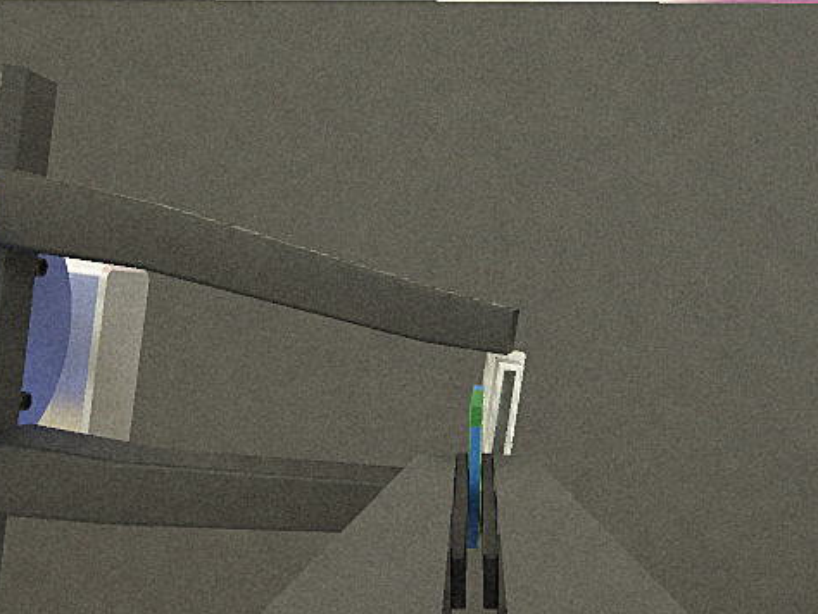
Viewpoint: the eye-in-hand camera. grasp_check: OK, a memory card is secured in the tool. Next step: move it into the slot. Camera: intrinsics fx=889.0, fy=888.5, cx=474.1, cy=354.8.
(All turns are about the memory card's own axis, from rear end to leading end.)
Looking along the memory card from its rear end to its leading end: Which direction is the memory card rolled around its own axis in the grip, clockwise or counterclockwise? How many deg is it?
Clockwise, 2°
